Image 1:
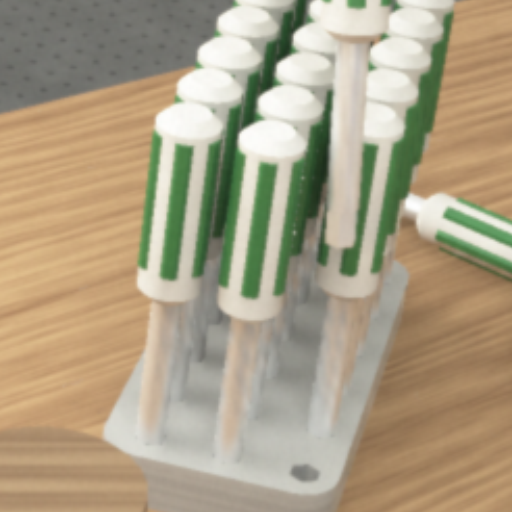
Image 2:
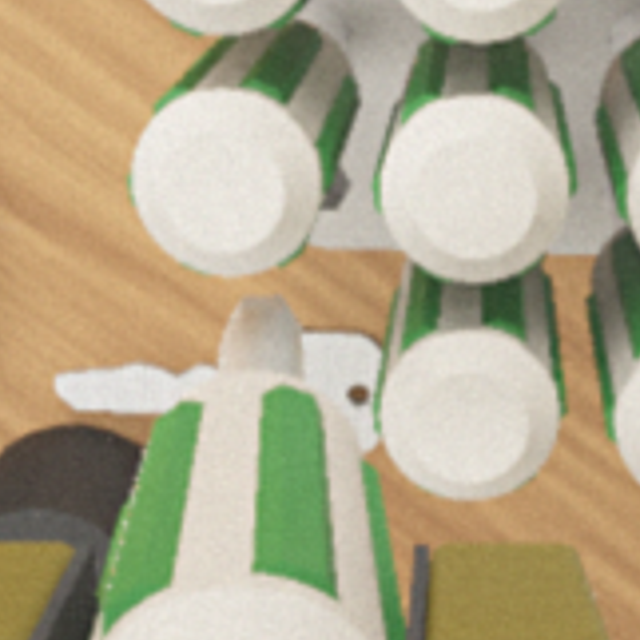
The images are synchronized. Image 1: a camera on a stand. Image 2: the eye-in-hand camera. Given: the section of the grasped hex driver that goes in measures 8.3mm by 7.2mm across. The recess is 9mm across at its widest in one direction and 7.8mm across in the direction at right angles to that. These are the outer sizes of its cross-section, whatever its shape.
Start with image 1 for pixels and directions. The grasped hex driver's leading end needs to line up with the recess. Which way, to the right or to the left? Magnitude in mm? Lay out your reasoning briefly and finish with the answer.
Tip at (340, 243), recess at (305, 473)
Gap along the axis ≈ 72.3 mm
Pushed straight in, it lands at (302, 472)
Its miss has a component of 2.4 px to the left
Scale that way ≈ 3.67 px/mm
Offset = 2.4 / 3.67 = 0.7 mm
Answer: 0.7 mm right
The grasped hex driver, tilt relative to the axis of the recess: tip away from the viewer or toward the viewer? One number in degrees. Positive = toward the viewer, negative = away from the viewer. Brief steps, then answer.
If it were straight, the grasped hex driver would be seen about 61° from end-on
It's seen about 68° from end-on
Its tail end leans 68 - 61 = 7° away from the viewer, so its tip points toward the viewer
Answer: 7
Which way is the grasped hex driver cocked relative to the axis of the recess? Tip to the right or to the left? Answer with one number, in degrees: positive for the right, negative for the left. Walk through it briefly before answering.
Tip at (340, 243)
50 mm back along its center line: (352, 58)
If it were straight, that would be at (368, 68)
The difference has a component of 18.0 px to the left
At about 4.03 px/mm, that's 18.0 / 4.03 = 4.5 mm
Its tail end leans asin(4.5 / 50) = 5° that way, so its tip points to the right
Answer: 5
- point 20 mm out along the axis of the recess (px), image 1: (315, 412)
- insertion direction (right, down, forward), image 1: [-0.12, 0.87, 0.48]
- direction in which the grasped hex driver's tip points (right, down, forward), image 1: [-0.04, 0.93, 0.36]
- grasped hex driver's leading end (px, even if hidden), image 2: (263, 327)
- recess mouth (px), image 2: (322, 184)
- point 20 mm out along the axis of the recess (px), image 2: (309, 217)
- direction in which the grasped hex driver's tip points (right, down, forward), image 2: [-0.11, -0.28, 0.95]
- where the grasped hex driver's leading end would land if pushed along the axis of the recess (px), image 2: (321, 179)
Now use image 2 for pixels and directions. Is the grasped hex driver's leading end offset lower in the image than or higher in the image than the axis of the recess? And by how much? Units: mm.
0.7 mm higher
